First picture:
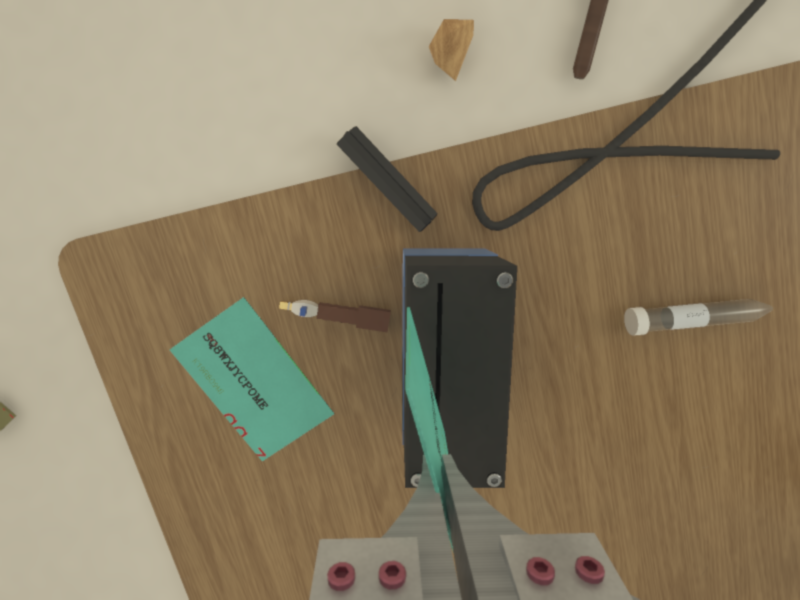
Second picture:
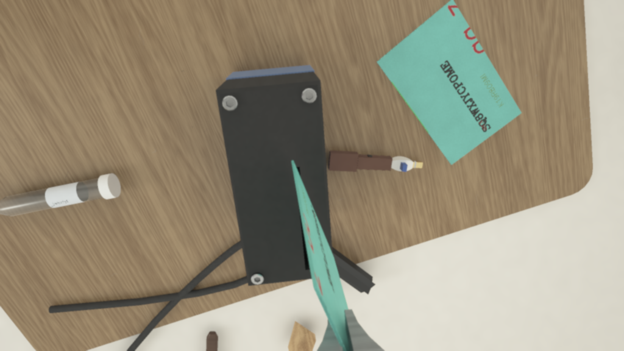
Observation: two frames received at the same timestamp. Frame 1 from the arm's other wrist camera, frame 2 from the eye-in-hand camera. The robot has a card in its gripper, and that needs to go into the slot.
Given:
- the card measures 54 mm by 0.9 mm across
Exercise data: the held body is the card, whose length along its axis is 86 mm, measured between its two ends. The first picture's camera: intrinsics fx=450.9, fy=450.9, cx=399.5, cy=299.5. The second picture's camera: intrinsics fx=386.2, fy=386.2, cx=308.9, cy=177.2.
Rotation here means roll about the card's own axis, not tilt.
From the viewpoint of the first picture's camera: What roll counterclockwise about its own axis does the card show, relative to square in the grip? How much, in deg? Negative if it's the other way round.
16
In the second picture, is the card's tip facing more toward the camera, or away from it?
away
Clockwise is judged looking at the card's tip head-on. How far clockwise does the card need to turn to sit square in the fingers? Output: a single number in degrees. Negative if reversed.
-16
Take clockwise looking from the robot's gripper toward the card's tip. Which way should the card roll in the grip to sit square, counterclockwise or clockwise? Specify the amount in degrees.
clockwise, 16°
